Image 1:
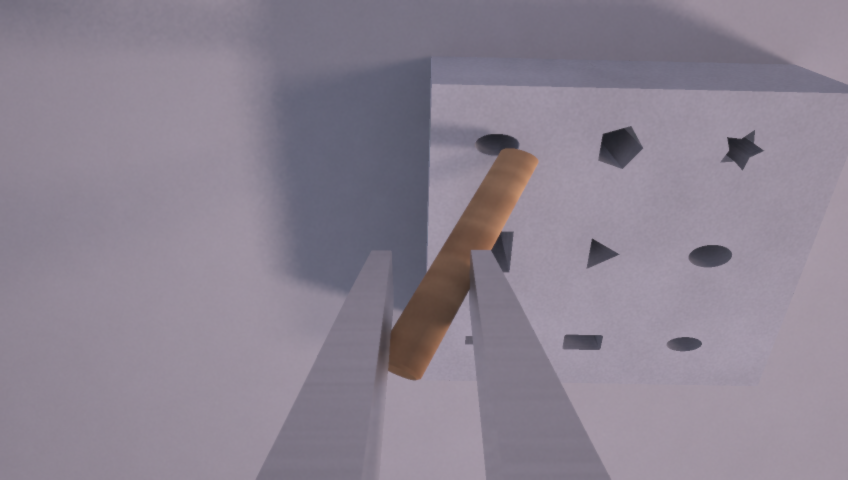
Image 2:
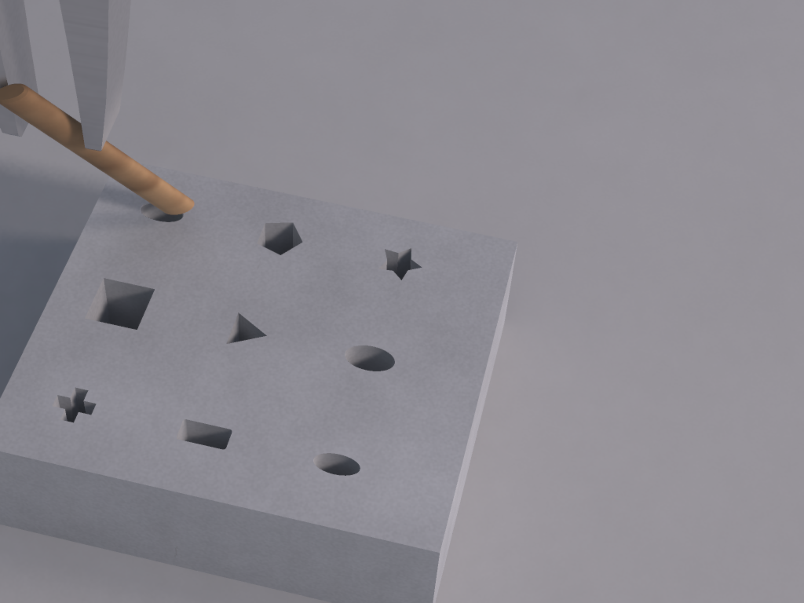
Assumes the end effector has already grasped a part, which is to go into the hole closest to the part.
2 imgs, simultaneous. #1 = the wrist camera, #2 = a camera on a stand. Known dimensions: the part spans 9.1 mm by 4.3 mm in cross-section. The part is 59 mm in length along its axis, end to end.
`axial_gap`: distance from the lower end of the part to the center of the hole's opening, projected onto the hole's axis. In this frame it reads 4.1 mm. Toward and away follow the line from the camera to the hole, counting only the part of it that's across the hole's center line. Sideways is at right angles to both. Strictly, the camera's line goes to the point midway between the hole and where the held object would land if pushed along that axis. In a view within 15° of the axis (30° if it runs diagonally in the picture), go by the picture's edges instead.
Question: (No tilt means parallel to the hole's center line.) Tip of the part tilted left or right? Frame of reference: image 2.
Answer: Right

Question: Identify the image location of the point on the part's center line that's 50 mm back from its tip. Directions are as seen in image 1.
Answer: [418, 331]

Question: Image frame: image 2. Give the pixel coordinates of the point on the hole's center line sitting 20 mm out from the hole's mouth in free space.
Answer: [155, 151]

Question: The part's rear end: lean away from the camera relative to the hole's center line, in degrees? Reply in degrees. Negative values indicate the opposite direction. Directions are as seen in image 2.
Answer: -12

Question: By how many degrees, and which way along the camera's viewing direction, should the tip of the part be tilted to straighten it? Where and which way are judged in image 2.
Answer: 12° toward the camera

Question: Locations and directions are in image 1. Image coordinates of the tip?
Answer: [520, 155]

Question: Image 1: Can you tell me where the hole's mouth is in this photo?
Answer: [496, 145]

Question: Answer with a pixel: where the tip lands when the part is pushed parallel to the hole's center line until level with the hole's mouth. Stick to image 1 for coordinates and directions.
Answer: [517, 149]

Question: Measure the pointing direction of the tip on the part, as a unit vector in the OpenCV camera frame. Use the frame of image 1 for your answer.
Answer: [0.45, -0.70, 0.55]

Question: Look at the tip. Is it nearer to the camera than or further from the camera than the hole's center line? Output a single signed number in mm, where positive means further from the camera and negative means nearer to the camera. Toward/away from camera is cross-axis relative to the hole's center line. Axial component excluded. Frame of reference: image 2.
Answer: -2.6

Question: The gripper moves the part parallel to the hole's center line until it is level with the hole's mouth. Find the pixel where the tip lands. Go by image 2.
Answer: [180, 219]

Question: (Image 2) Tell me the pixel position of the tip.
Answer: [179, 207]

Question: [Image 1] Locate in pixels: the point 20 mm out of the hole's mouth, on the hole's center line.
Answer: [507, 178]

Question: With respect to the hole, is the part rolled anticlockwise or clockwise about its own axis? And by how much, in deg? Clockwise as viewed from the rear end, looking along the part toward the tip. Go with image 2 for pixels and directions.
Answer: anticlockwise, 2°

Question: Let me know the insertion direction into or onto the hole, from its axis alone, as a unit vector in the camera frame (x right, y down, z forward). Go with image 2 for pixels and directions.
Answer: [-0.05, 0.63, 0.77]

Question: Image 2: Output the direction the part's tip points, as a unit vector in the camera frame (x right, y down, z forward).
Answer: [0.46, 0.34, 0.82]

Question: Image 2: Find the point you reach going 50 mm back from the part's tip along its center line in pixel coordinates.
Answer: [37, 111]

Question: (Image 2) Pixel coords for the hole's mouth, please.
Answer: [161, 212]

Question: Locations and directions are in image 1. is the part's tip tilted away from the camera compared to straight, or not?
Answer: no

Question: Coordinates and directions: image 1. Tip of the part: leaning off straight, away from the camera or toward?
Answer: Toward
